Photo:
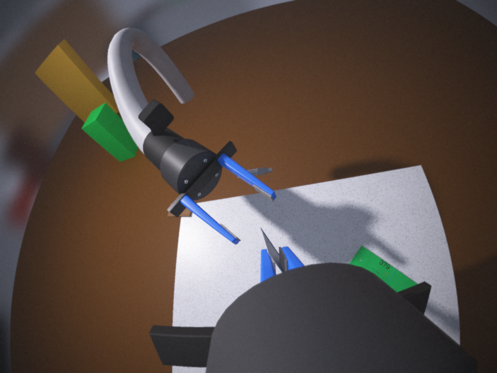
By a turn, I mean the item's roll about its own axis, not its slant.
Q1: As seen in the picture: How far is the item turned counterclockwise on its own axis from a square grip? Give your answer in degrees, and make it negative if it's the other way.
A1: 28
